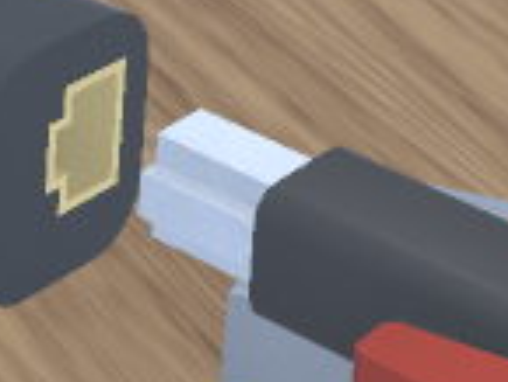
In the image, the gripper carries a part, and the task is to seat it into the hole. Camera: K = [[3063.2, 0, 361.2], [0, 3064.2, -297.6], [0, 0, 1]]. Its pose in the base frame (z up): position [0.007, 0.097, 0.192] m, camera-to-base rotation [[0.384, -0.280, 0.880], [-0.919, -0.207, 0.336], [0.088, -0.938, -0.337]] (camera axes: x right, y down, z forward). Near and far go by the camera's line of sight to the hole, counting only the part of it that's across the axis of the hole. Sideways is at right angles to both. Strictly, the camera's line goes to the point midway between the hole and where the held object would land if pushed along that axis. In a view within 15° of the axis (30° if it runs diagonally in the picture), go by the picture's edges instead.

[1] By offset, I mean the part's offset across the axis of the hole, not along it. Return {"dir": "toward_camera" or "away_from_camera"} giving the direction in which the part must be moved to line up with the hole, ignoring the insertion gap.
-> {"dir": "away_from_camera"}

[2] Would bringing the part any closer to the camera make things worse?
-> Yes

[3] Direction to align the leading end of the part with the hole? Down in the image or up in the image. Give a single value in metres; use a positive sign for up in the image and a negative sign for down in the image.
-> 0.0000

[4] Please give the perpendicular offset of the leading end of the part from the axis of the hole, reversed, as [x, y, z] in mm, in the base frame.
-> [1.0, -0.2, -0.7]

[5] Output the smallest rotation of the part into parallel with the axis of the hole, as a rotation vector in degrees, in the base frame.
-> [-1, 0, 1]

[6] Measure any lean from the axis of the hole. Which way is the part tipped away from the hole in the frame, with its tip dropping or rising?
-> rising

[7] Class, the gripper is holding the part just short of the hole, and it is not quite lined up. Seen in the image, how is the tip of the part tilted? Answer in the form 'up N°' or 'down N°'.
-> up 2°

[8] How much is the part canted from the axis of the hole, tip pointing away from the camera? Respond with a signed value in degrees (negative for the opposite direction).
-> 0

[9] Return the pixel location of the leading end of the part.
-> [173, 171]

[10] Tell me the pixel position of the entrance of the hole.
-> [91, 136]

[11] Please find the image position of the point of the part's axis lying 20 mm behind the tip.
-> [336, 247]

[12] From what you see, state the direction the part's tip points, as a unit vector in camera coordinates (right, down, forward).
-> [-0.80, -0.28, 0.52]

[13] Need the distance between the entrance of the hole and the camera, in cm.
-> 31.2 cm

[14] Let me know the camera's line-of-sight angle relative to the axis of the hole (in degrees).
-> 57

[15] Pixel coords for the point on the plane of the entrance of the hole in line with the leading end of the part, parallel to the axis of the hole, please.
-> [85, 133]

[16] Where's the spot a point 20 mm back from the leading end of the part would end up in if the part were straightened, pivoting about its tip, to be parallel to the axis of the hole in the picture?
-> [339, 242]
